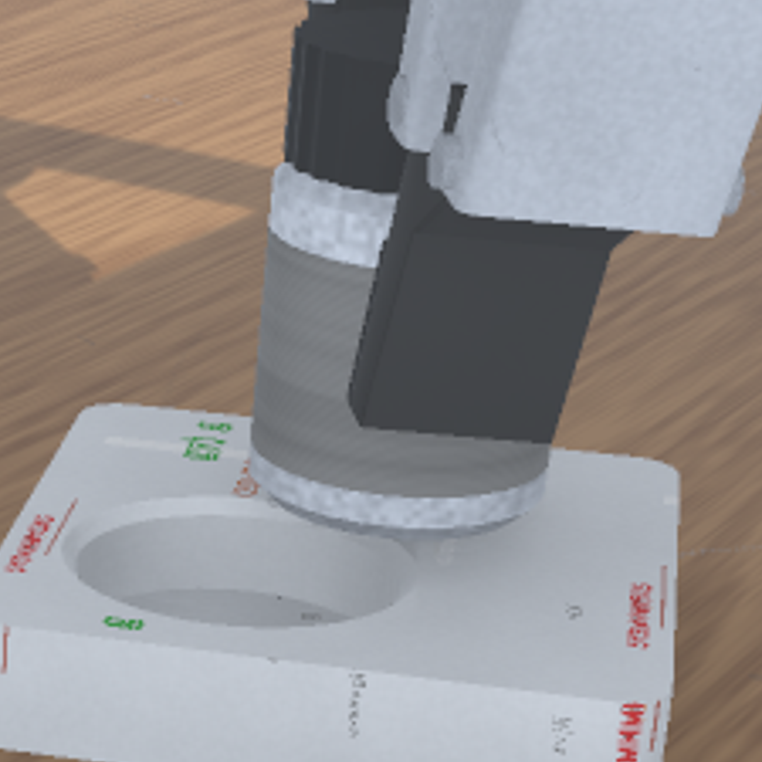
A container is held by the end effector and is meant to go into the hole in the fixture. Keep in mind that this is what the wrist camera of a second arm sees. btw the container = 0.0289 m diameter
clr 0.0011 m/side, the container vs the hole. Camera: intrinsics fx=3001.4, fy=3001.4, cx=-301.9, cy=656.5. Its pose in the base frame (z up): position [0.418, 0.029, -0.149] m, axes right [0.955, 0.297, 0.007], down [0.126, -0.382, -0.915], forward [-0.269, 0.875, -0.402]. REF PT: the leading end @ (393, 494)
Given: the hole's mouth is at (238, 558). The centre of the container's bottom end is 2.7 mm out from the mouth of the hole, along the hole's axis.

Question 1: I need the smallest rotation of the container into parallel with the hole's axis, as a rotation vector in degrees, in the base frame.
[0, 0, 0]
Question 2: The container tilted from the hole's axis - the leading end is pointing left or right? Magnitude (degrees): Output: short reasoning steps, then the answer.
Leading end at (393, 494)
10 mm back along its center line: (403, 399)
If it were straight, that would be at (403, 399)
The difference has a component of 0.0 px left
At about 10.4 px/mm, that's 0.0 / 10.4 = 0.0 mm
Its back end leans asin(0.0 / 10) = 0° that way
So: 0°
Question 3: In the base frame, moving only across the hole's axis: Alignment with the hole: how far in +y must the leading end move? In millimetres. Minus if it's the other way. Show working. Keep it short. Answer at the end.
Move right ≈ -14.3 mm, along [1.00, 0.08, 0.00]
Move away from the camera ≈ -14.4 mm, along [-0.08, 1.00, 0.00]
y: -14.3 × 0.08 + -14.4 × 1.0 = -15.5 mm
So: -15.5
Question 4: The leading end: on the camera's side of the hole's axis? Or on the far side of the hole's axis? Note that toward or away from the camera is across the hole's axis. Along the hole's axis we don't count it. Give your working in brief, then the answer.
Leading end at (393, 494), hole at (238, 558)
Gap along the axis ≈ 2.7 mm
Pushed straight in, it lands at (390, 519)
Its miss has a component of 52.2 px away from the camera
Scale that way ≈ 3.63 px/mm
Offset = 52.2 / 3.63 = 14.4 mm
So: Far side
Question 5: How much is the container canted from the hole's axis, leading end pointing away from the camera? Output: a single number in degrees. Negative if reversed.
0
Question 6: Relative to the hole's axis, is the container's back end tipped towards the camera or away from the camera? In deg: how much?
0°
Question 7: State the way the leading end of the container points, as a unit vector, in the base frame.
[0.00, 0.00, -1.00]
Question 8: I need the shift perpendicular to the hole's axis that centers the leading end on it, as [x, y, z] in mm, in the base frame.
[-13.1, -15.5, 0.0]
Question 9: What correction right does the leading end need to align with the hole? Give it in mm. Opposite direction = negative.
-14.3
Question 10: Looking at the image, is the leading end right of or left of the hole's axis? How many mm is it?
14.3 mm right
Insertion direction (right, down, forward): [-0.01, 0.92, 0.40]
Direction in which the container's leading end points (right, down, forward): [-0.01, 0.92, 0.40]
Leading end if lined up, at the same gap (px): (240, 533)
